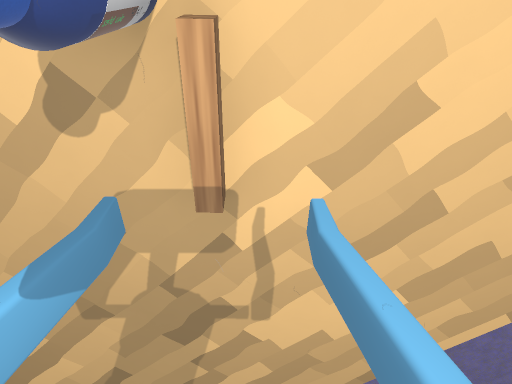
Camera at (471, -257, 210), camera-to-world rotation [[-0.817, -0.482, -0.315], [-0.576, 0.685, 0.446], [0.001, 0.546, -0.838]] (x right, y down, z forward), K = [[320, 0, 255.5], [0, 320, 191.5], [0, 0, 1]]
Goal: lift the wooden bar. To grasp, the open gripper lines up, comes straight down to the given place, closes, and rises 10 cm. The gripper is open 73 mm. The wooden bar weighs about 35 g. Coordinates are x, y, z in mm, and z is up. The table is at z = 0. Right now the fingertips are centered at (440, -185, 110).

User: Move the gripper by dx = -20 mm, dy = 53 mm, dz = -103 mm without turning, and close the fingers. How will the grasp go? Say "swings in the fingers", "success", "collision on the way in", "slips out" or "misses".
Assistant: success

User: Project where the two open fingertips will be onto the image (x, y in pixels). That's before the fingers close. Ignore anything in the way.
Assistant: (167, 190) and (263, 190)

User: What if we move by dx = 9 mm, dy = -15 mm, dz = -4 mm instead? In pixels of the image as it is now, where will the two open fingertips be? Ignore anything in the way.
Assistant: (118, 173) and (315, 174)

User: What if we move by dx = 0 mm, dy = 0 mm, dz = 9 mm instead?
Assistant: (113, 229) and (311, 231)

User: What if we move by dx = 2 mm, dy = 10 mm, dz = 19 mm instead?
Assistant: (85, 263) and (292, 264)

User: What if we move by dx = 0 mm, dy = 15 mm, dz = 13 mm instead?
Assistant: (94, 262) and (287, 263)

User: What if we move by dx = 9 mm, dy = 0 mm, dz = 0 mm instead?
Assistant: (98, 204) and (290, 206)

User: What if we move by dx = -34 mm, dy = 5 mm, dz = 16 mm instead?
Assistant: (184, 289) and (371, 290)

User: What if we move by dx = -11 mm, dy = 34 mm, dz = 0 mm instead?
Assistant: (115, 276) and (278, 278)

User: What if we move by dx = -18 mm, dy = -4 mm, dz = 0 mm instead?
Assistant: (167, 230) and (348, 231)
